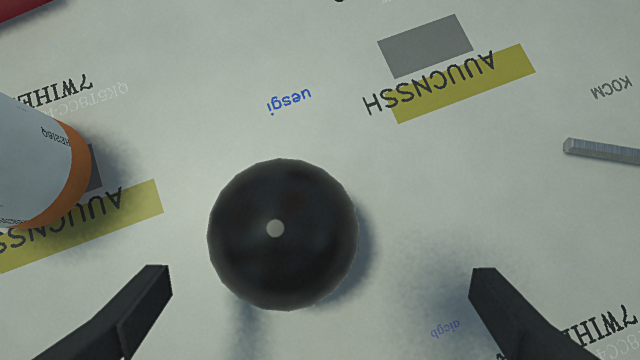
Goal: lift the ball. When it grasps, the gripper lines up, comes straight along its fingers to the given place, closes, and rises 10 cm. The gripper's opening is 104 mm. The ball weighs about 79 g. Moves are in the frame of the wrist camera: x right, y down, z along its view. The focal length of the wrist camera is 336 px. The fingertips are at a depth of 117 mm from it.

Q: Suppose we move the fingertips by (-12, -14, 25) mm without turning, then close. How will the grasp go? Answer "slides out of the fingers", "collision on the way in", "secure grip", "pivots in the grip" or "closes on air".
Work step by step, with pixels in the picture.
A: Open fingertips: (168, 228) and (414, 230)
Their height above the table: 33 mm
Way in: clear.
The fingers overlap it by 31 mm from their tips.
Width at the pads: 62 mm
Once gripped, the pads press on it head-on.
Weight: about 79 g
Center of mass: (285, 232)
The pads can hold that.
Answer: secure grip

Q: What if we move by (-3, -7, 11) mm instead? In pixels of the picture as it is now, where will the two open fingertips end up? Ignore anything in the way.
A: (176, 252) and (450, 255)

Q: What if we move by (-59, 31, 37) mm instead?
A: (77, 323) and (305, 325)

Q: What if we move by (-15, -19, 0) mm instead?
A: (127, 224) and (426, 226)
